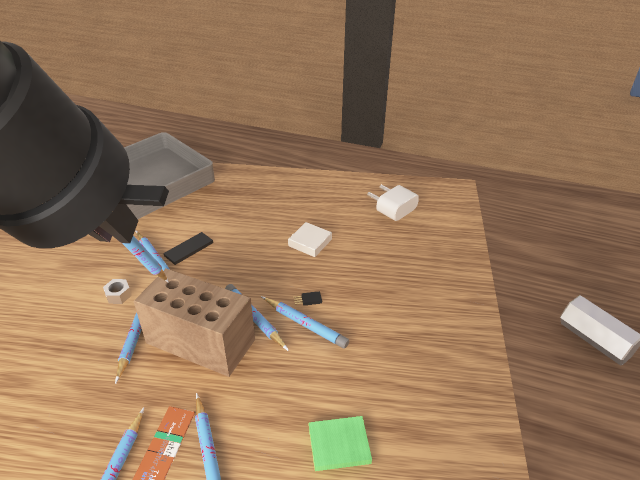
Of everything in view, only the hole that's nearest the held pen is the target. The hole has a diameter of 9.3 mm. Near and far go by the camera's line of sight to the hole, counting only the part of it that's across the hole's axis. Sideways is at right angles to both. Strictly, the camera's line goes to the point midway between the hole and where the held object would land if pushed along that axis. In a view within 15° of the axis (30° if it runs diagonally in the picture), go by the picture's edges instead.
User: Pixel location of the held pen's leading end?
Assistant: (168, 282)
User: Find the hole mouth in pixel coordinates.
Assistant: (172, 283)
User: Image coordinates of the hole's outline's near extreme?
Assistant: (173, 288)
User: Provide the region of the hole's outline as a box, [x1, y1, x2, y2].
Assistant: [166, 279, 179, 288]
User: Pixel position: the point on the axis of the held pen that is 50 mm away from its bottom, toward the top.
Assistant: (134, 246)
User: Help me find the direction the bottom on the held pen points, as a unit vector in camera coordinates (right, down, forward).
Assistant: [0.22, 0.52, 0.82]
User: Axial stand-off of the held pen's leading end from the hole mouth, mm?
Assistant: 6 mm
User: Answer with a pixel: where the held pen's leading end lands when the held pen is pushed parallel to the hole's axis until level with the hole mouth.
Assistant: (169, 287)
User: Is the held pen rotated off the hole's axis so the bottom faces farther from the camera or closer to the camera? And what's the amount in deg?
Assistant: Farther, 12 degrees
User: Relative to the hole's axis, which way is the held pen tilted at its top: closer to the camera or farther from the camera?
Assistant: Closer
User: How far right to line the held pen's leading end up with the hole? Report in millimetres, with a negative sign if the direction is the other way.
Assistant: 3
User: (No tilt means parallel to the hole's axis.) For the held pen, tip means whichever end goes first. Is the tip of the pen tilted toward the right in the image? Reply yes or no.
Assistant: yes
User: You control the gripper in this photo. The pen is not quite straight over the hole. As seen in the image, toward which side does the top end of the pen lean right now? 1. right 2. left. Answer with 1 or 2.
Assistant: 2
